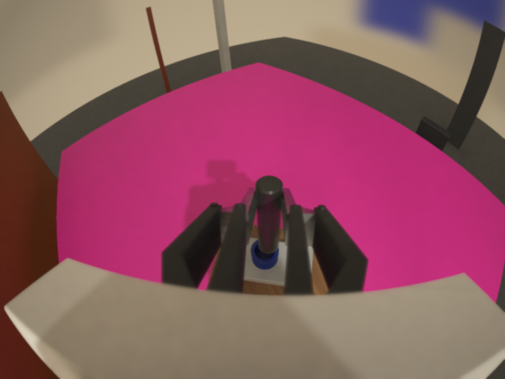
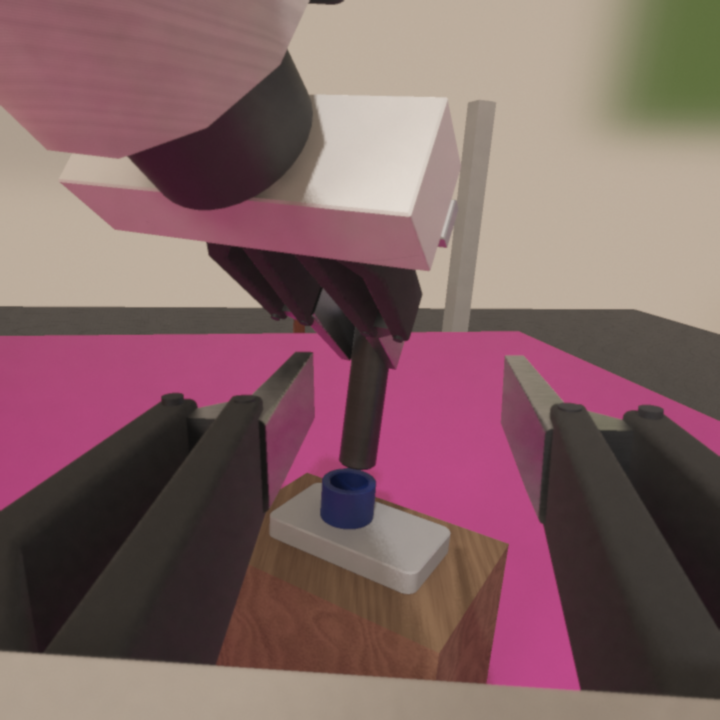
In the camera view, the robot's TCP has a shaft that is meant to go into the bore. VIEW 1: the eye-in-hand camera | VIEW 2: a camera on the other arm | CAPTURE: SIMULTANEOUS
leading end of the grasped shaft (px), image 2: [357, 464]
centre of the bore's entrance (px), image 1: [264, 249]
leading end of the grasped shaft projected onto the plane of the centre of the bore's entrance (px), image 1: [268, 250]
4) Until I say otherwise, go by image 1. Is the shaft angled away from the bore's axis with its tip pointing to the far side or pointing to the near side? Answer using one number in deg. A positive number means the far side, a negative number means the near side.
-7
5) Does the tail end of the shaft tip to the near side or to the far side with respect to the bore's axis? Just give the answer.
far side
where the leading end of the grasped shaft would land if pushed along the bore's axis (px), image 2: [355, 482]
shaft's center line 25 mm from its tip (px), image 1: [268, 231]
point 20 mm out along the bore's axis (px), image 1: [264, 241]
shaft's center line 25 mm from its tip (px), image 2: [362, 420]
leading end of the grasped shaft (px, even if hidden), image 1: [268, 245]
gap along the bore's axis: 10.9 mm
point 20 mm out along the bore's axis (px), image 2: [351, 447]
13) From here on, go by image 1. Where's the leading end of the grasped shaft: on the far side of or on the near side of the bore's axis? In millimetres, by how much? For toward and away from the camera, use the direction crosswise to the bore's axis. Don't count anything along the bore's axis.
near side, 0.3 mm
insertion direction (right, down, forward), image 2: [-0.07, 0.96, 0.28]
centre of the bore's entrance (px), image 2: [349, 480]
